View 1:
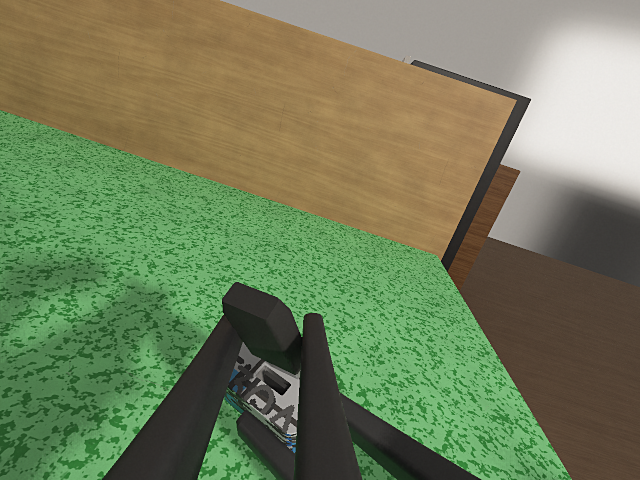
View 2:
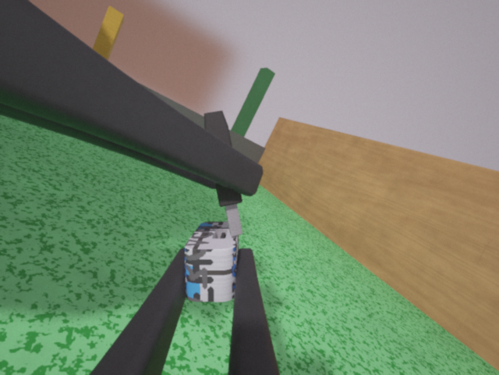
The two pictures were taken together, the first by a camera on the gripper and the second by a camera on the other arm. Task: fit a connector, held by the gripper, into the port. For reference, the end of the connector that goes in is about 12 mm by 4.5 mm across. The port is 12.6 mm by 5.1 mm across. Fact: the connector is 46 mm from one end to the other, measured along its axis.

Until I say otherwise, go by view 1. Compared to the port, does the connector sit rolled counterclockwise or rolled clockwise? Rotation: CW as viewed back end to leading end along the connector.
counterclockwise

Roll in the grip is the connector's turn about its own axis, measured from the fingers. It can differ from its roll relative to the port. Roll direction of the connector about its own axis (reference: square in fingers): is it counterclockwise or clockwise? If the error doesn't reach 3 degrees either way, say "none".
clockwise

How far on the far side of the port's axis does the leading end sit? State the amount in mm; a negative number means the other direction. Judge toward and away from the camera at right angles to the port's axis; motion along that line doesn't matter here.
3

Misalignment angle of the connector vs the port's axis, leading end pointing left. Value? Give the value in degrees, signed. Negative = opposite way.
-10

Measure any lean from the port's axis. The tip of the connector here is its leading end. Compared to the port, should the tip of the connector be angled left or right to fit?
Left.

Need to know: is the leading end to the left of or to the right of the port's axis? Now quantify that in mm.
5 mm right

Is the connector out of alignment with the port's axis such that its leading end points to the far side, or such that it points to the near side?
far side

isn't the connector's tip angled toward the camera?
no

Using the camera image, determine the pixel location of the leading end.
(287, 367)

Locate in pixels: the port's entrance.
(273, 380)

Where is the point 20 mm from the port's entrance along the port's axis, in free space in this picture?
(268, 349)

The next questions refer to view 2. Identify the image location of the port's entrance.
(220, 233)

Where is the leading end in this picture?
(235, 232)

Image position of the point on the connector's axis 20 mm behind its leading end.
(226, 182)

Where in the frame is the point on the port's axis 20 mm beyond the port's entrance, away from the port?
(219, 183)

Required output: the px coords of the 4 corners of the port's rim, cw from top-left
(215, 229), (227, 229), (225, 238), (211, 238)

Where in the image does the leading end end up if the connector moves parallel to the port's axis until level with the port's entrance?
(235, 234)

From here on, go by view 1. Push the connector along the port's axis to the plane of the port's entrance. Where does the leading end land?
(287, 368)
